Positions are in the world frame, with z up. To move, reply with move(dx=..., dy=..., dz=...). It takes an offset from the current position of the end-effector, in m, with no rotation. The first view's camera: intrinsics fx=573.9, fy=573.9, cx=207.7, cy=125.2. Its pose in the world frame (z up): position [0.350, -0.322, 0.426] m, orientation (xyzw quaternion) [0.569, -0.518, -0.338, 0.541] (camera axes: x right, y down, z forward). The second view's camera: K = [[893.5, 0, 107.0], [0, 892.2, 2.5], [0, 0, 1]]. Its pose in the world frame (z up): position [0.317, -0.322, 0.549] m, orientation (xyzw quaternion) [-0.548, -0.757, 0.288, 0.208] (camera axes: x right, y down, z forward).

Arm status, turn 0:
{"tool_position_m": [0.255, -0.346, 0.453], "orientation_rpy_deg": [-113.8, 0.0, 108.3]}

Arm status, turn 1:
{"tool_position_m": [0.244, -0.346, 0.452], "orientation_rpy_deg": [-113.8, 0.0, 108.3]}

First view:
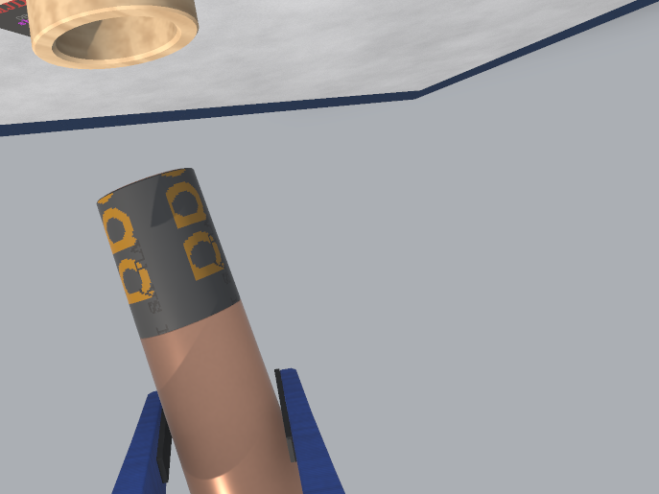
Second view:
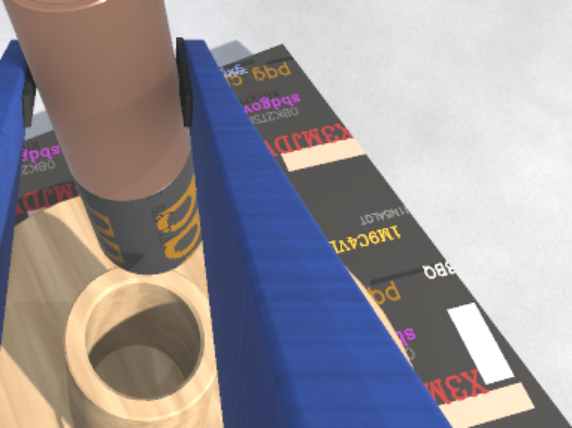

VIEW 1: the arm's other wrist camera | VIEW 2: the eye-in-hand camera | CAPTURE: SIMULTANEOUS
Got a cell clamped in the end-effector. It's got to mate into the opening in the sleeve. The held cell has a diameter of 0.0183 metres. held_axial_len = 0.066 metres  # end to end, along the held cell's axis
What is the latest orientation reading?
[-113.8, 0.0, 108.3]
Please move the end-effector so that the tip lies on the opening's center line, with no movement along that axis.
move(dx=0.009, dy=0.002, dz=0.000)
